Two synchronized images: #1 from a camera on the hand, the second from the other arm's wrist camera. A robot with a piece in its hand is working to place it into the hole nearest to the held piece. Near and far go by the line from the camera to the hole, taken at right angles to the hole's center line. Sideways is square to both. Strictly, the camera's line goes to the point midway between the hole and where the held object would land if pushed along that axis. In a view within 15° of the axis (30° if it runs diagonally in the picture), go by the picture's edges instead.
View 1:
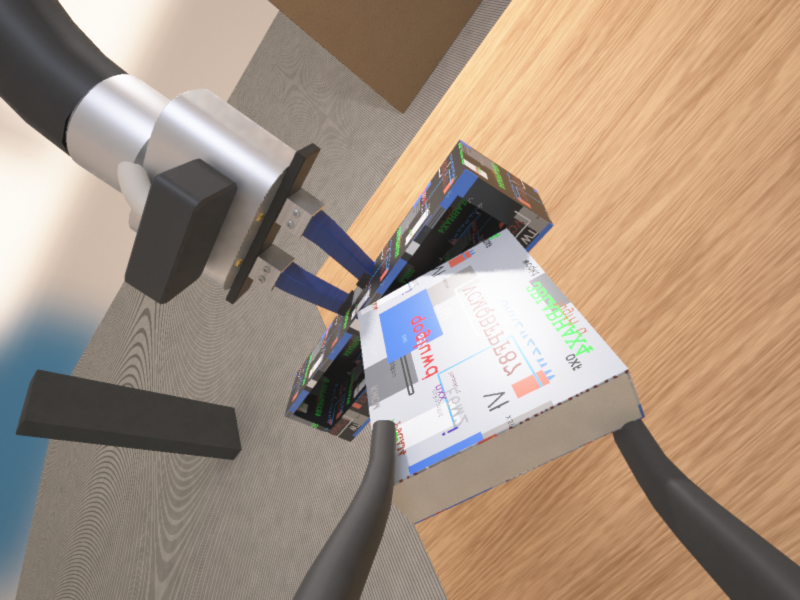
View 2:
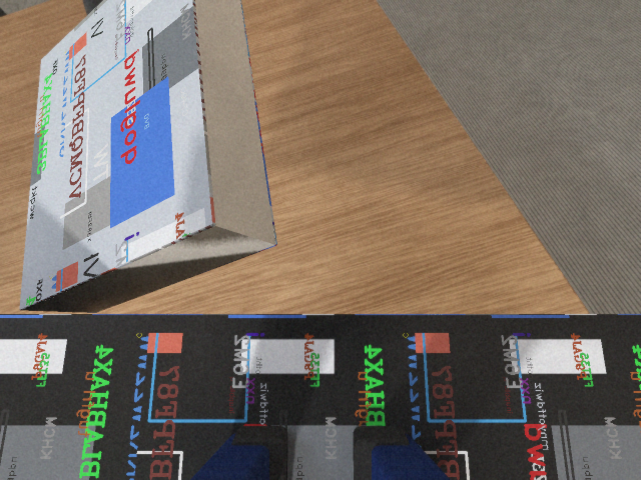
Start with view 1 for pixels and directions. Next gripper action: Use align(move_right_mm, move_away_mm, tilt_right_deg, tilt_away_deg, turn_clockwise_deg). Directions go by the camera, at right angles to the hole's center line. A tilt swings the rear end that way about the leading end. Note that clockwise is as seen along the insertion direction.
align(-4.8, -0.9, -11, 5, -30)
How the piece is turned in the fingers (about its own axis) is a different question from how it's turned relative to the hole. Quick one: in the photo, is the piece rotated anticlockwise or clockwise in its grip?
It's rotated anticlockwise in its grip.
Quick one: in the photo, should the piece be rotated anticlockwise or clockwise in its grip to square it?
It should be rotated clockwise in its grip.
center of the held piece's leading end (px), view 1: [440, 288]
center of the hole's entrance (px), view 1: [430, 276]
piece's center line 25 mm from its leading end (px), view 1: [453, 317]
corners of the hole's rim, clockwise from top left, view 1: [457, 195], [507, 225], [408, 339], [364, 318]
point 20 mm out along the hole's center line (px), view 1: [431, 300]
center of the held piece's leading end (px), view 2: [139, 280]
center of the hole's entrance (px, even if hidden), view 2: [135, 316]
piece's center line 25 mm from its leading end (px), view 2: [138, 202]
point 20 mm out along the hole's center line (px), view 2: [143, 244]
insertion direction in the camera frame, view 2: [0.00, 0.97, -0.22]
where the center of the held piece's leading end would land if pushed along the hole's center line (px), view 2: [135, 316]
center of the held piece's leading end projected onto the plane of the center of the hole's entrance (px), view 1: [439, 277]
